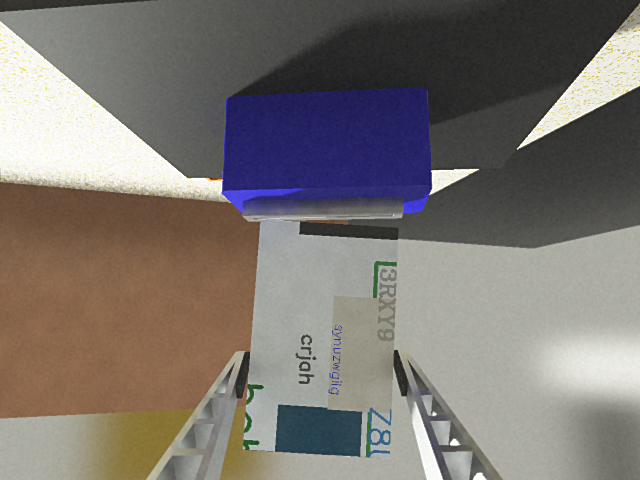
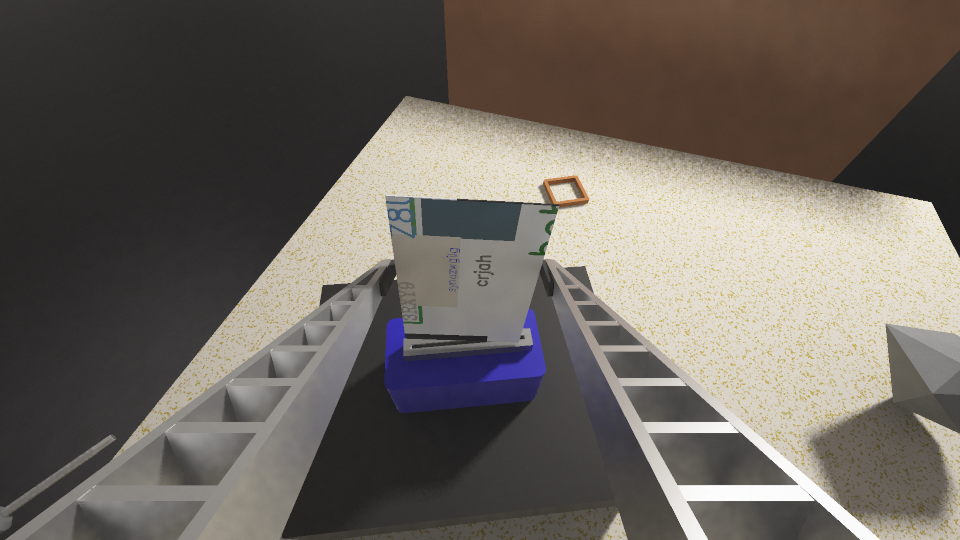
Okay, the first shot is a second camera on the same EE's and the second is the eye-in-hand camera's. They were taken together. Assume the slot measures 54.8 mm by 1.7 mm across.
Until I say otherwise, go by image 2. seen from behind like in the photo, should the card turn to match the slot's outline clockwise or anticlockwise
anticlockwise
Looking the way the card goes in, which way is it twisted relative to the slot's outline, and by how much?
Clockwise, 6°
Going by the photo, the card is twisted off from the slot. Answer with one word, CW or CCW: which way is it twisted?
CW
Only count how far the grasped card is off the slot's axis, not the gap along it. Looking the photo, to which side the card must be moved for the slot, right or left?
Right
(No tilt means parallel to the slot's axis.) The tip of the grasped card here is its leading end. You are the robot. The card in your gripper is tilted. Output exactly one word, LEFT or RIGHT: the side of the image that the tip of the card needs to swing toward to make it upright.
RIGHT
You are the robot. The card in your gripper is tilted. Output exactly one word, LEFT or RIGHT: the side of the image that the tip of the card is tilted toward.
LEFT
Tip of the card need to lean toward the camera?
No
